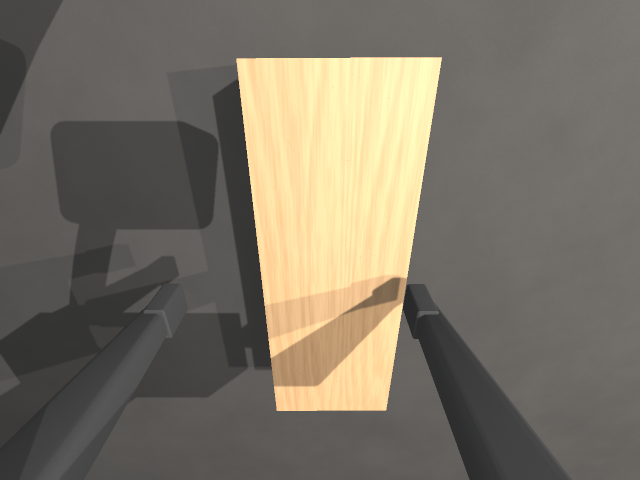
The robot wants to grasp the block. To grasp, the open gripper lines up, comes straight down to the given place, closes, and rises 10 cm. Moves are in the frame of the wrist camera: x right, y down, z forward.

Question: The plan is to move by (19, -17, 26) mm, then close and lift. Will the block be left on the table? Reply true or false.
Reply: false

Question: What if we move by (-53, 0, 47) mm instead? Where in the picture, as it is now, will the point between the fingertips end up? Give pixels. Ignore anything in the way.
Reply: (207, 281)

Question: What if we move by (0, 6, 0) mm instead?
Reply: (295, 311)

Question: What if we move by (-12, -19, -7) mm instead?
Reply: (263, 251)

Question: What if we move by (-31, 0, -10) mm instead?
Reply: (210, 301)

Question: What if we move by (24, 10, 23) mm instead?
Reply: (348, 308)

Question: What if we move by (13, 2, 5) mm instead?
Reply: (326, 298)

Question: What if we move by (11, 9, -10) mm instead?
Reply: (322, 325)
